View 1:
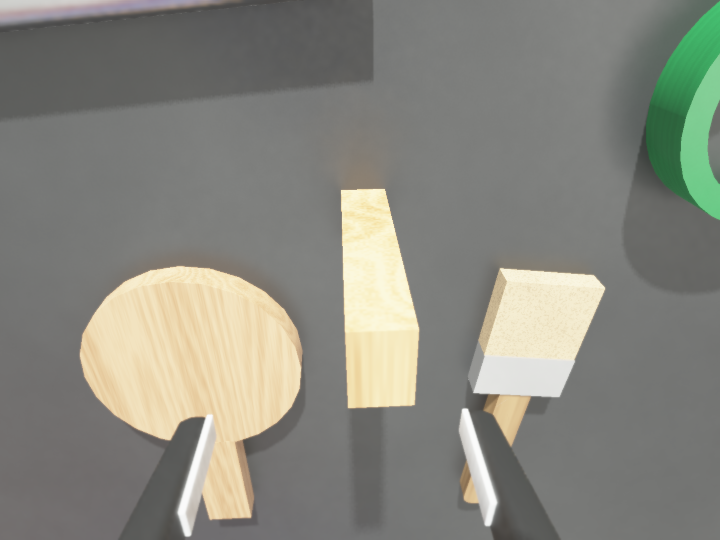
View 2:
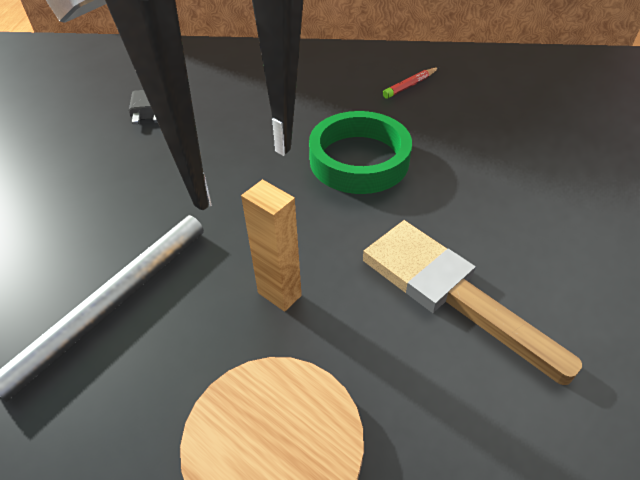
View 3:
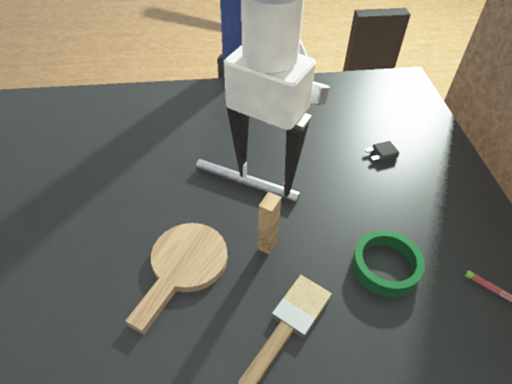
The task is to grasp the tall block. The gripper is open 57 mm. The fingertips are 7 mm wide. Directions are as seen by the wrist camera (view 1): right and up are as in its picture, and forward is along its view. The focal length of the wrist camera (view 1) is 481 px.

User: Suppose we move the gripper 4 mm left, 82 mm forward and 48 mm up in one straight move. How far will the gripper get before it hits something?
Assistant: All the way

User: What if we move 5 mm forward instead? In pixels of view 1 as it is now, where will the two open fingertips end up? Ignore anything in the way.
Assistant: (221, 418) and (455, 412)

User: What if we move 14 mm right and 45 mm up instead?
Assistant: (277, 230) and (521, 229)

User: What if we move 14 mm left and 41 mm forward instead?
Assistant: (210, 383) and (390, 379)

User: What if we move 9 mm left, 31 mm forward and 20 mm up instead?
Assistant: (215, 324) and (407, 322)

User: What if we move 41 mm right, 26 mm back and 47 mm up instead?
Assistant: (404, 205) and (716, 204)

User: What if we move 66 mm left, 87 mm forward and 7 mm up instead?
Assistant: (118, 340) and (258, 338)

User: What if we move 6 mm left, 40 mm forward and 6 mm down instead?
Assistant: (233, 404) and (414, 400)
